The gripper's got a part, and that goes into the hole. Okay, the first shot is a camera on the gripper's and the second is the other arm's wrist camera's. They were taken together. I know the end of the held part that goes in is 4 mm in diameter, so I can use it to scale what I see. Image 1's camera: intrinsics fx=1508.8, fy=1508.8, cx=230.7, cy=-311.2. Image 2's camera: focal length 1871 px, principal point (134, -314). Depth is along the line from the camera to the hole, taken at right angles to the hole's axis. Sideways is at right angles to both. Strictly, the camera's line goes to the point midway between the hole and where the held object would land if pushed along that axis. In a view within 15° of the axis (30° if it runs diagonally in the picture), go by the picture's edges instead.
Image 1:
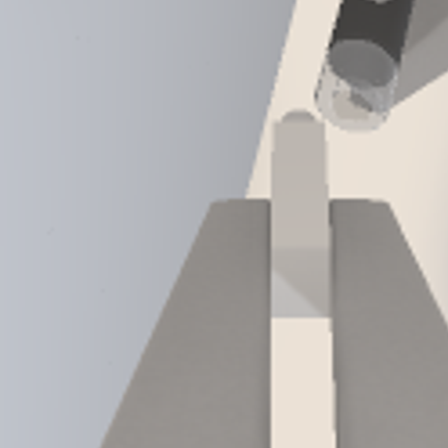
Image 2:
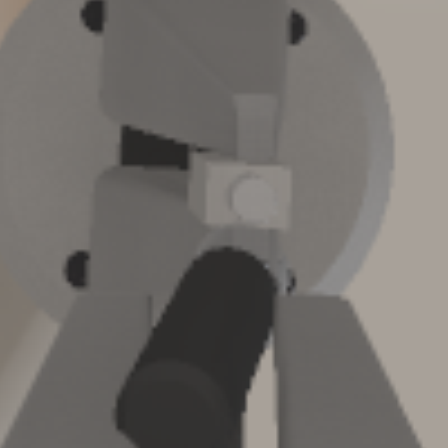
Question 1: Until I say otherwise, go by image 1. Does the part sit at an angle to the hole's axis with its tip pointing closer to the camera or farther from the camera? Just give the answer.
Farther
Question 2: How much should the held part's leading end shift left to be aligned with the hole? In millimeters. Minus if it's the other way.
-5
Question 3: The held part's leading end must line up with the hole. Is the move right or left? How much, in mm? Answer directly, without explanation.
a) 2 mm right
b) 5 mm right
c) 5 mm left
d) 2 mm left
b
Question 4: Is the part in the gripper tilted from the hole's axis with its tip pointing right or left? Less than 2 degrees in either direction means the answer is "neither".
Left
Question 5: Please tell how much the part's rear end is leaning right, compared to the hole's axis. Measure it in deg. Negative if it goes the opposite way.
+9.7
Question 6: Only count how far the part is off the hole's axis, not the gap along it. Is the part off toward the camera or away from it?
away
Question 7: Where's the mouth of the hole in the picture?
(350, 107)
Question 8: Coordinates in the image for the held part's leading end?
(298, 125)
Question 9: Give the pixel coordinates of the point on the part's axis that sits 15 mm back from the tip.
(299, 211)
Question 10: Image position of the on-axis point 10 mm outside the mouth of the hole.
(332, 178)
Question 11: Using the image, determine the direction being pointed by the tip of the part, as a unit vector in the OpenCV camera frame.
[0.04, -0.28, 0.96]
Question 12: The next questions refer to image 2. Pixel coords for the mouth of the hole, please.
(242, 269)
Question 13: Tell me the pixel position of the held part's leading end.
(254, 200)
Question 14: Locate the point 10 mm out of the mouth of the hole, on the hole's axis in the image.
(259, 233)
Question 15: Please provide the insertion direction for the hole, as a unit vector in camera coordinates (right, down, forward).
[-0.21, 0.02, -0.98]
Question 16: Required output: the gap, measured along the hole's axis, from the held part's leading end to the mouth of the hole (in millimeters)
3
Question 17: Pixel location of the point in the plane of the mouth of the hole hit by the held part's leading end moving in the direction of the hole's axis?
(249, 211)
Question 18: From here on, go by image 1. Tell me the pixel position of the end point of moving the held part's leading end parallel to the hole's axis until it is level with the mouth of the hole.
(305, 102)
